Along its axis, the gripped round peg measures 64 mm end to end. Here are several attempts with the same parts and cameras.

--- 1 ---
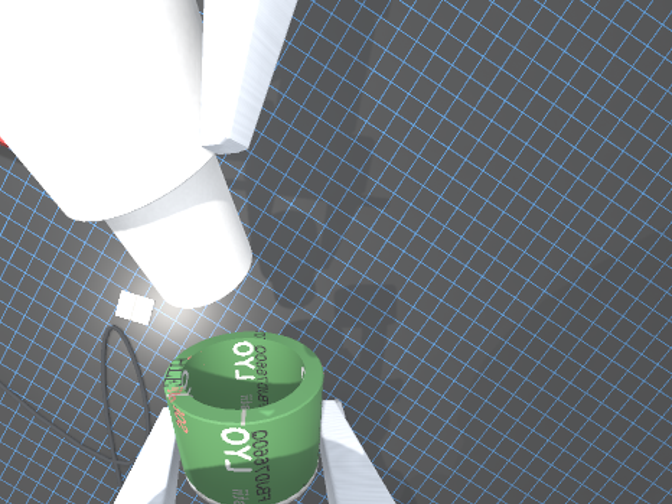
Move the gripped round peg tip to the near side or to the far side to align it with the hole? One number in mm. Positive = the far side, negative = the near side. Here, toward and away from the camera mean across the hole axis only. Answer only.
-19.7

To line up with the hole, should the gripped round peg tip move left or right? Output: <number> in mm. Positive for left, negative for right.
-6.8

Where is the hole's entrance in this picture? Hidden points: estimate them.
(241, 368)

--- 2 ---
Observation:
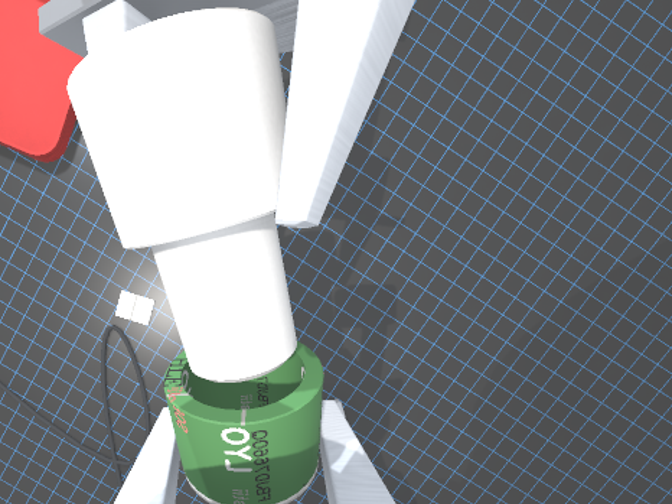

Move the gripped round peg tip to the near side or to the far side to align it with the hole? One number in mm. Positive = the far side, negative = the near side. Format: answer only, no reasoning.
-0.3

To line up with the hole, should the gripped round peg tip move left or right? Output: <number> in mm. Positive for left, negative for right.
+0.8

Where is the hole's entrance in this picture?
(241, 368)

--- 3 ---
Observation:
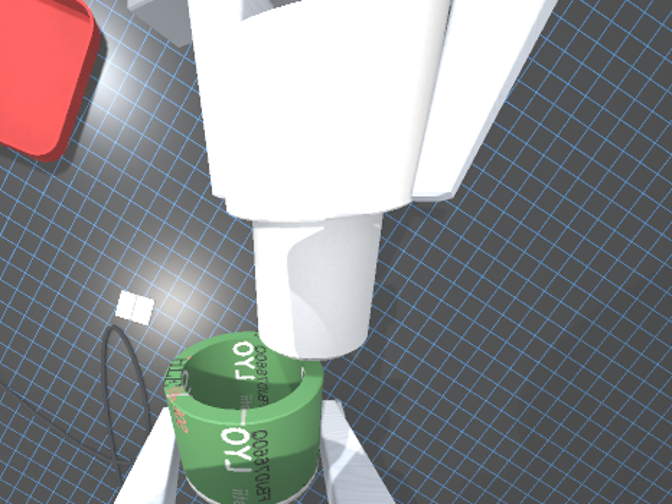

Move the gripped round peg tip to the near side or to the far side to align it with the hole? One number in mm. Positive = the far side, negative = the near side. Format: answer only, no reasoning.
-8.9

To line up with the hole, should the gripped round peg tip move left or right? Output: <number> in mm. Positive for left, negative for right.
+19.0

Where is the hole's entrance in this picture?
(241, 368)

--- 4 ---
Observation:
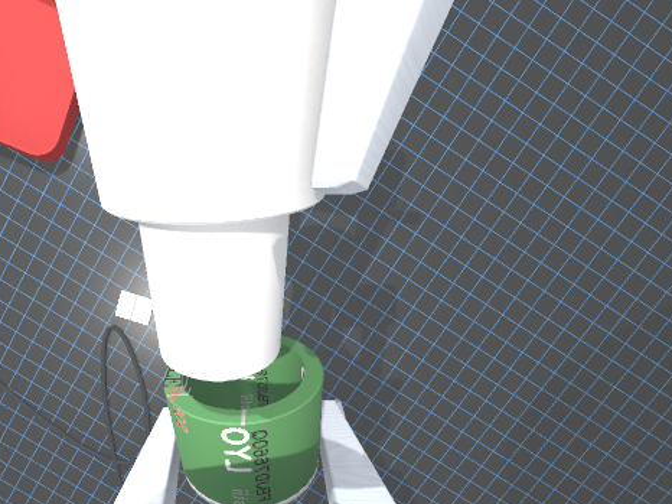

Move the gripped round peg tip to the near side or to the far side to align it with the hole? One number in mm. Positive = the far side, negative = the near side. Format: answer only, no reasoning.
+5.2

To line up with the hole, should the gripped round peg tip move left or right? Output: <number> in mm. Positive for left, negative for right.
-4.9

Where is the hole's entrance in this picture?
(241, 368)

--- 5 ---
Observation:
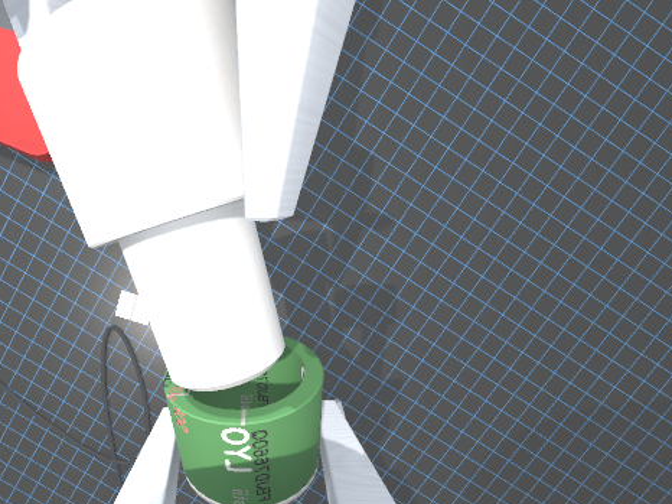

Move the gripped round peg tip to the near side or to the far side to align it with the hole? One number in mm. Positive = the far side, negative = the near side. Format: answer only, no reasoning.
+6.6

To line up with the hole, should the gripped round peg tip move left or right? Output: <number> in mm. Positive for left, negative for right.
-3.2

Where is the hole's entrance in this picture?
(241, 368)

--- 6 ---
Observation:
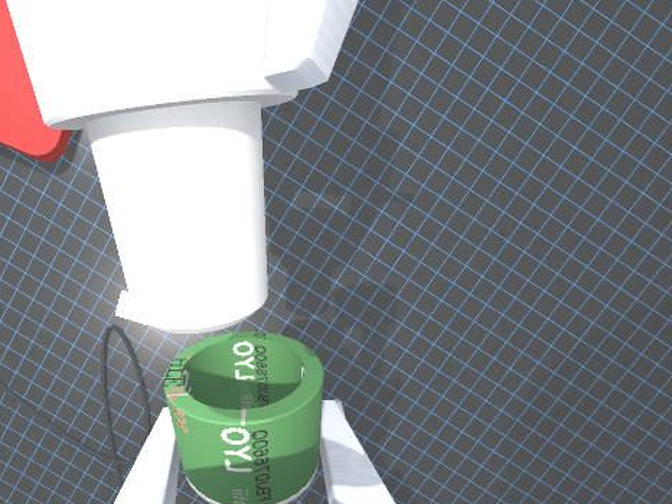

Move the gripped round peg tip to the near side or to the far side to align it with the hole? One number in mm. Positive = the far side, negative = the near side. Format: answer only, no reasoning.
+7.8

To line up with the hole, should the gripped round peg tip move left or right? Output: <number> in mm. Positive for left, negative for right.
-7.8

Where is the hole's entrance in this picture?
(241, 368)
